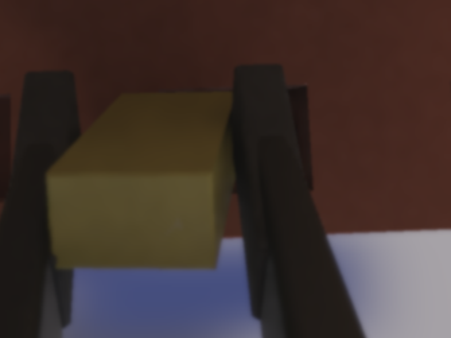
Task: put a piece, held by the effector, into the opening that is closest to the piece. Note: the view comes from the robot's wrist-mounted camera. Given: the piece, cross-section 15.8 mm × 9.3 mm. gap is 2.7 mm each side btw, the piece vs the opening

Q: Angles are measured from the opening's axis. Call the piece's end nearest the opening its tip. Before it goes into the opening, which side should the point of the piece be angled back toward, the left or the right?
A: It should be angled back toward the left.
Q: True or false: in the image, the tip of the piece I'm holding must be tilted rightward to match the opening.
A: False
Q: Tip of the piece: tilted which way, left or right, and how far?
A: 10° to the right
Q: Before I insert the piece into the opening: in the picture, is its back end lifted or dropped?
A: Dropped
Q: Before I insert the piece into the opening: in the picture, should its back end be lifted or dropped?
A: Lifted
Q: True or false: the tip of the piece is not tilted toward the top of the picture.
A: False
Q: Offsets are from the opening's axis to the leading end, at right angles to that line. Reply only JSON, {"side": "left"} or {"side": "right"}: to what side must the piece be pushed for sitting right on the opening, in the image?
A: {"side": "right"}
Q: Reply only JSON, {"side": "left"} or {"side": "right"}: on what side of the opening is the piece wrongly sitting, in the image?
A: {"side": "left"}
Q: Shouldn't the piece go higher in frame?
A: No
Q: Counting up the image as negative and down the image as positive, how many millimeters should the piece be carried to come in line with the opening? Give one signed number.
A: +1.9 mm
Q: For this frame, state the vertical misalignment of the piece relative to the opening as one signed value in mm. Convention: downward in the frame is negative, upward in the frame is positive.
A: +1.9 mm
